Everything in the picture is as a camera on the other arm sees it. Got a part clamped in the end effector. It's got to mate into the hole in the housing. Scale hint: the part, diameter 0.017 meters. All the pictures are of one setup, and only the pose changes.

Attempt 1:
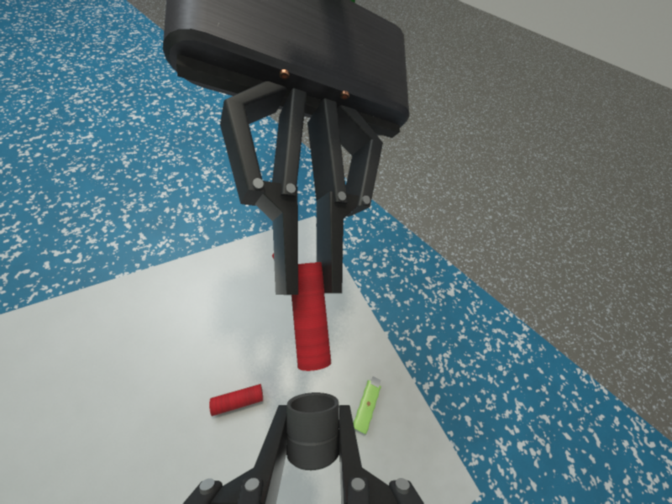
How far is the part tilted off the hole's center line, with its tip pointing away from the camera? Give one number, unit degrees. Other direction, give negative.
+2.3
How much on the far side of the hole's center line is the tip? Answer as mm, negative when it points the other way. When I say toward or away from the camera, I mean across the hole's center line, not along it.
-2.4
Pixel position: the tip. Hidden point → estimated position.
(314, 364)

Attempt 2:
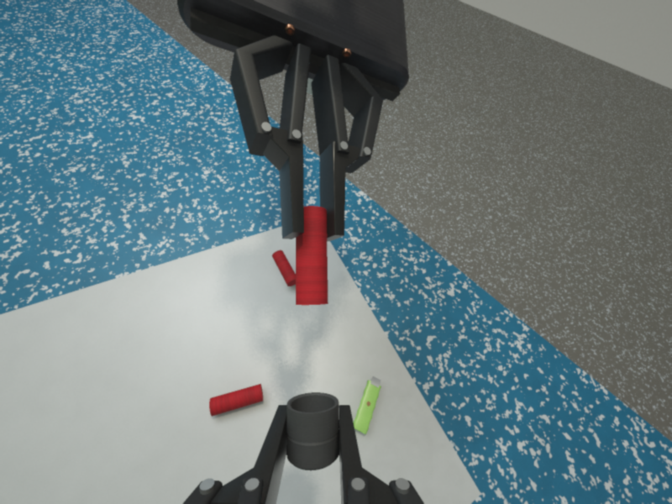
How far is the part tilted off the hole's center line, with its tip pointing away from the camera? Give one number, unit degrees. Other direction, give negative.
0.0
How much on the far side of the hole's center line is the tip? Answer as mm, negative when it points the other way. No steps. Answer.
0.0
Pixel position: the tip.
(312, 304)
